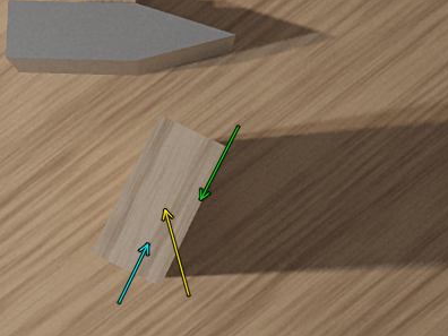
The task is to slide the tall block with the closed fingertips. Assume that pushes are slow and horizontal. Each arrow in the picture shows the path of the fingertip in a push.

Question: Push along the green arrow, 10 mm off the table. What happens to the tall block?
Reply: It slides, and turns clockwise by about 15° (seen from above).
